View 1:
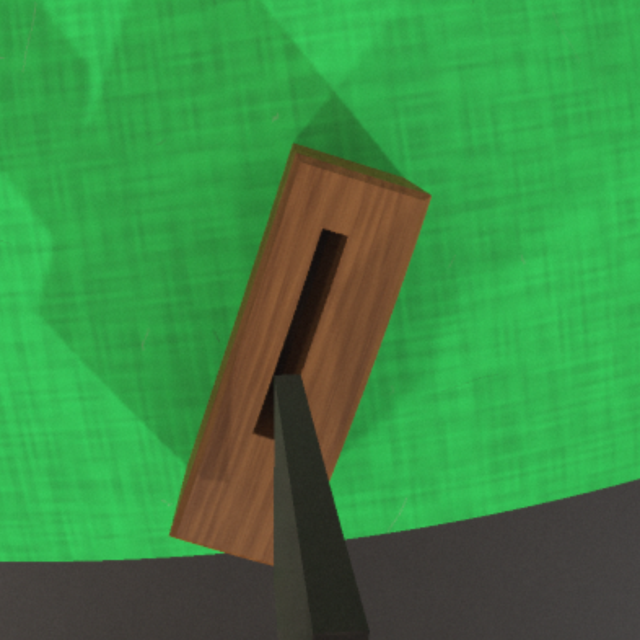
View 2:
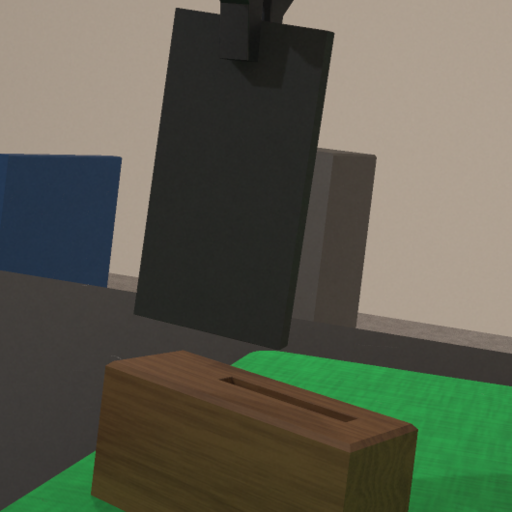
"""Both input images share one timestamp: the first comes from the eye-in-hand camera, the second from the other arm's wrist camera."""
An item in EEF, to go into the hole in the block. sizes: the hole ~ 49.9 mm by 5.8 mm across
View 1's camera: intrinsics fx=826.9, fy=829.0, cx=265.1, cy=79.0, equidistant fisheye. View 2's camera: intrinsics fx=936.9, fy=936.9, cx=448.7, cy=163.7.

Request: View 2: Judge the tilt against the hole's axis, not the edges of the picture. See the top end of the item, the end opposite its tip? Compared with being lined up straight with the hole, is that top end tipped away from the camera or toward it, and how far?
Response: Toward the camera, 4 degrees.
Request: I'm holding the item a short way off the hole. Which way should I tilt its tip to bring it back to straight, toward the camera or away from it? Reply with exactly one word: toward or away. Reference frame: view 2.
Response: toward
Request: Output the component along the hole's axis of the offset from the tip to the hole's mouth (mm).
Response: 15 mm
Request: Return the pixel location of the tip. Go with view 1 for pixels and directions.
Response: (286, 484)
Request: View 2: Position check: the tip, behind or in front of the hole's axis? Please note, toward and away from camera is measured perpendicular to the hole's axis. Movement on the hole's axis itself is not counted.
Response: Behind
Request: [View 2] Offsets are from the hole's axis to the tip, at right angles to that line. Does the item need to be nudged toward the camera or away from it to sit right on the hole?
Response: Toward it
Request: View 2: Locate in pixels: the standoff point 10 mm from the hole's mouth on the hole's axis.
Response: (289, 364)
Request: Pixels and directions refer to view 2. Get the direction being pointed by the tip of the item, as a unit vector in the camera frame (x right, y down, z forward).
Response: [-0.16, 0.98, 0.08]
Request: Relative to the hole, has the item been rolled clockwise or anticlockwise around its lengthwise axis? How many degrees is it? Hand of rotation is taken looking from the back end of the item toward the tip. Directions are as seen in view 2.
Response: Anticlockwise, 18 deg
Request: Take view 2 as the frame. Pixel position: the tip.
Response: (209, 330)
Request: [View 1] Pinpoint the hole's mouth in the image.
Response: (299, 338)
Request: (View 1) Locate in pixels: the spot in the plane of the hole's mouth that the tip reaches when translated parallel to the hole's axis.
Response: (286, 455)
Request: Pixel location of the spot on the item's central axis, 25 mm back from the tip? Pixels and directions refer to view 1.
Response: (294, 536)
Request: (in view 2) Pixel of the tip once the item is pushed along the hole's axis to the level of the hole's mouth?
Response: (203, 378)
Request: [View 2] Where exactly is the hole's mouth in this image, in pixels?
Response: (285, 398)
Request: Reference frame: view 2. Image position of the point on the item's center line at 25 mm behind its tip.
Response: (220, 250)
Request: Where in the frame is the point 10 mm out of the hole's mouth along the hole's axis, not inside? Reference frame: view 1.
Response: (300, 352)
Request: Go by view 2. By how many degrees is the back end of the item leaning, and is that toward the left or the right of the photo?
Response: 2°, toward the right.
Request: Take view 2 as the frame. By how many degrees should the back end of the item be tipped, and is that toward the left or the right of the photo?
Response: 2°, toward the left.
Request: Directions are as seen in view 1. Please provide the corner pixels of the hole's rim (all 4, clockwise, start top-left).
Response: (322, 228), (348, 236), (277, 440), (252, 433)
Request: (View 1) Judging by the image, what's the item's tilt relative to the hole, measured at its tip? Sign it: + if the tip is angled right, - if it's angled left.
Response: -3°
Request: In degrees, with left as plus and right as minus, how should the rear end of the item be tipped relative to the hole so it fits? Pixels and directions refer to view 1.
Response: +3°
